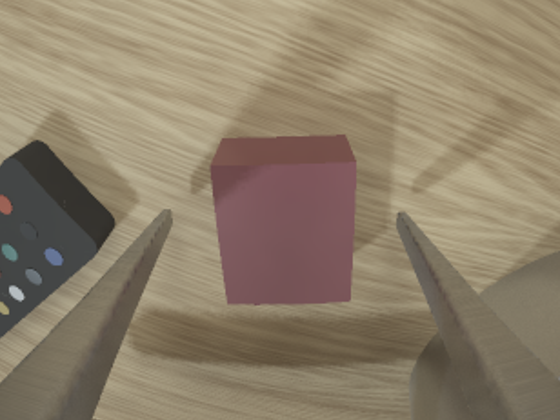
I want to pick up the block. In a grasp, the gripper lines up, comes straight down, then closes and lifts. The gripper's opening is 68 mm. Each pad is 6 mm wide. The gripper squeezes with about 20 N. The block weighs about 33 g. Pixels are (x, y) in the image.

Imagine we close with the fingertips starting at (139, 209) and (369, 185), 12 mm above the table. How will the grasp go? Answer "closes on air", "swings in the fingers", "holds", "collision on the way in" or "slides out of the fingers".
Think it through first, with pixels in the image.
Way in: clear.
The fingers overlap it by 9 mm from their tips.
Width at the pads: 36 mm
Once gripped, the pads press on it head-on.
Weight: about 33 g
Center of mass: (286, 222), 9 mm horizontally from the middle of where it's gripped
The pads can hold that.
Answer: holds
